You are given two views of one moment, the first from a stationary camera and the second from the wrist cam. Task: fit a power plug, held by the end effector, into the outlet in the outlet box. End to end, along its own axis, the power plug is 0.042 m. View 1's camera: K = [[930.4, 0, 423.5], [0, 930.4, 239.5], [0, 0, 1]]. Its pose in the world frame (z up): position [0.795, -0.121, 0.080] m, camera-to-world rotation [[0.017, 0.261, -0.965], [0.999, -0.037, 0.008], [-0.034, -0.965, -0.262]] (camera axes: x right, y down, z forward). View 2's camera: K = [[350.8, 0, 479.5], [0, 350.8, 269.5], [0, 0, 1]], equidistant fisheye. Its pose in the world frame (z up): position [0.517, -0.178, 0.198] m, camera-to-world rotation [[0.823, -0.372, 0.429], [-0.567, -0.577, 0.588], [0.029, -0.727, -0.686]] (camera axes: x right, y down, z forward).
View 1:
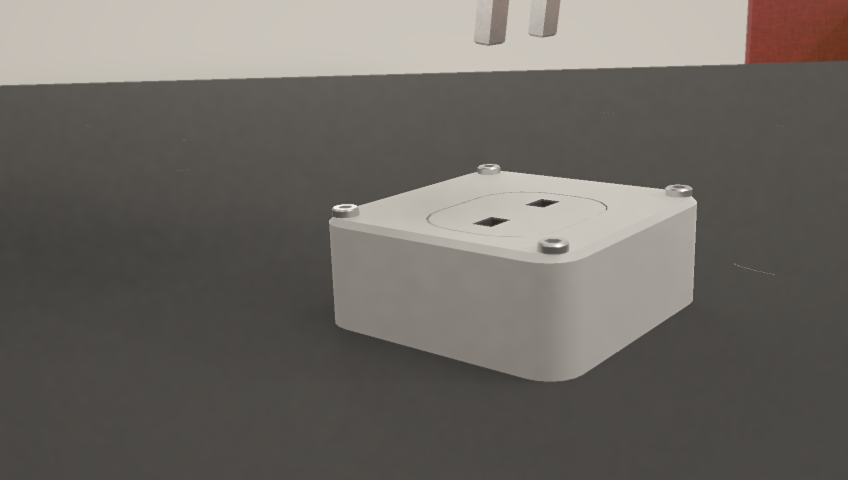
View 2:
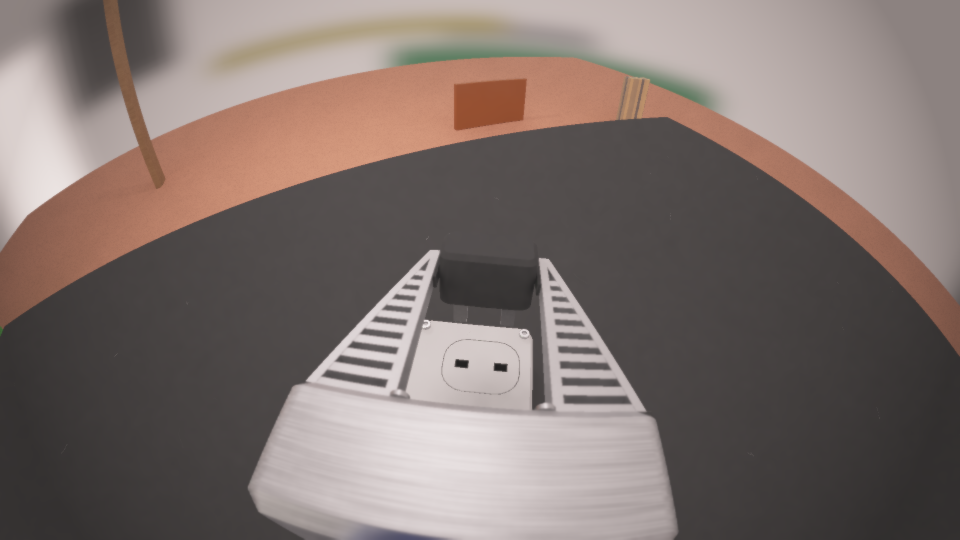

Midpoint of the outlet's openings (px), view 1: [517, 212]
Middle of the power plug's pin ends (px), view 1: [516, 39]
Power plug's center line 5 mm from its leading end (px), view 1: [519, 17]
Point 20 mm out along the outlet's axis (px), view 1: [517, 128]
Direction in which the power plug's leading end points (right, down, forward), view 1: [-0.07, 0.93, 0.36]
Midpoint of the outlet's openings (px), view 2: [481, 365]
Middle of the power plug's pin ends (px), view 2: [483, 321]
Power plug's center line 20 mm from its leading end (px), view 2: [486, 288]
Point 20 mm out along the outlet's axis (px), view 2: [482, 345]
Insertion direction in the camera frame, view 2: [-0.03, 0.73, 0.69]
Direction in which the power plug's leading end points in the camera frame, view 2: [-0.06, 0.82, 0.57]
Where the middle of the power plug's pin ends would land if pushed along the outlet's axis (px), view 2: [480, 365]
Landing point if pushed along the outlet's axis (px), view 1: [518, 212]

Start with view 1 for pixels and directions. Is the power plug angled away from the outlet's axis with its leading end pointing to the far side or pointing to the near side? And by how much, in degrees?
Far side, 5°

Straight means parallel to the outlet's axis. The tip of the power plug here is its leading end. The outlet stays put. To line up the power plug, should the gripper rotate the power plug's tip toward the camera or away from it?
Rotate the tip 5° toward the camera.

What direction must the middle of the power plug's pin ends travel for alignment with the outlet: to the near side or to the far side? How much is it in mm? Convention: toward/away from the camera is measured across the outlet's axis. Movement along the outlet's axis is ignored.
0 mm

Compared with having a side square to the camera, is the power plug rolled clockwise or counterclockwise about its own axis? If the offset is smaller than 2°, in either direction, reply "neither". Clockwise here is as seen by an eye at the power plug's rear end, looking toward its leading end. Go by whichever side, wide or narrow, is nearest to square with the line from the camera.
Clockwise

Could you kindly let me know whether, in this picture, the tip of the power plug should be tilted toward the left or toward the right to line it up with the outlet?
The tip should be tilted toward the right.

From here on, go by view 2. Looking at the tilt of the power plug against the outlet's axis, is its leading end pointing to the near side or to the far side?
Near side

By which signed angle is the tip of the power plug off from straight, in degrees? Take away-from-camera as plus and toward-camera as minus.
-8°
